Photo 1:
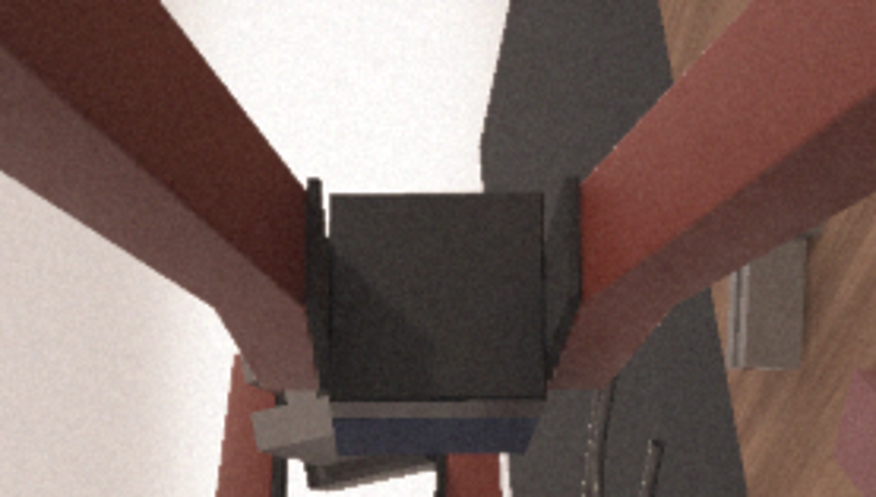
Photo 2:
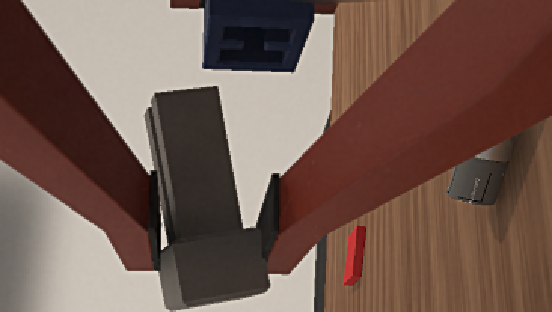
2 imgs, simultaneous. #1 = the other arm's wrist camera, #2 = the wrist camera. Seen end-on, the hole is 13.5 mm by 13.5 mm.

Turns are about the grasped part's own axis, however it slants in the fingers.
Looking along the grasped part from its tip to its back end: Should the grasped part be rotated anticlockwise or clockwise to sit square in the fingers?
clockwise
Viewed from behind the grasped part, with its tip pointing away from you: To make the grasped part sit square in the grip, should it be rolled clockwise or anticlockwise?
anticlockwise
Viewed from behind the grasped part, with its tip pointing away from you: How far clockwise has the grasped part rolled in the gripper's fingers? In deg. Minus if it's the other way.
13
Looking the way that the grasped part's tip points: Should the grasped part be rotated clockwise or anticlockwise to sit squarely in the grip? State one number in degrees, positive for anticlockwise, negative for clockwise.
13
